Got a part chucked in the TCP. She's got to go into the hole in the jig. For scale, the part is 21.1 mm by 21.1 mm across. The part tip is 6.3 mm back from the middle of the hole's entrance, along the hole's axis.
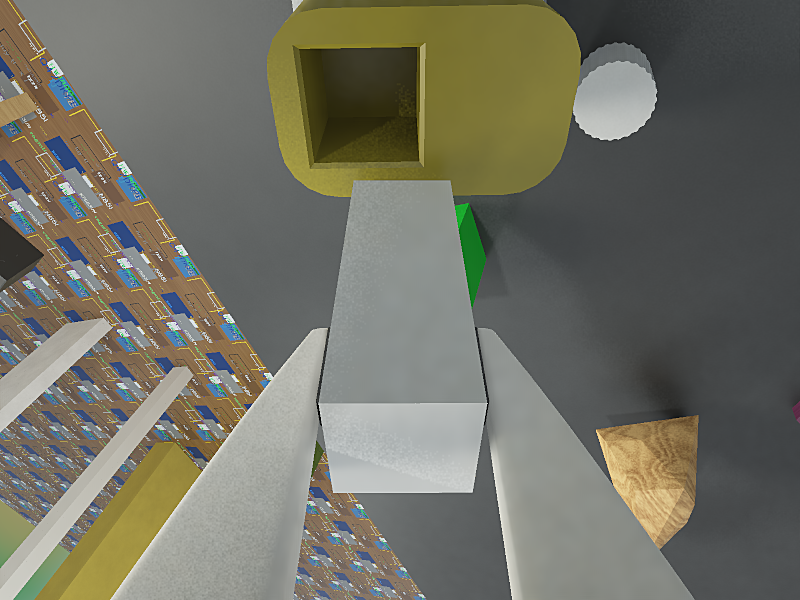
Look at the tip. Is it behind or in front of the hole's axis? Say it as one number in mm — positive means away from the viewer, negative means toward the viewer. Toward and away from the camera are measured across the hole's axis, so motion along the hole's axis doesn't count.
22.8
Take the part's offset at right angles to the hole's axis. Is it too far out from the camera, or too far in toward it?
Too far out from the camera, 22.8 mm.
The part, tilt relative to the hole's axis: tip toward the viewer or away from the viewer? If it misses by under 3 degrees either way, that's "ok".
ok
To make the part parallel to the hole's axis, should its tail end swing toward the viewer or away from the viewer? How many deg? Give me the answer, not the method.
0 degrees
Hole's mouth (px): (363,110)
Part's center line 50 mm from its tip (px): (402,388)
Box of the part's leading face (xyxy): [353, 180, 450, 259]
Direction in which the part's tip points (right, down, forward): [0.00, -0.63, 0.77]
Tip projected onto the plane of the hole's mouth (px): (402,208)
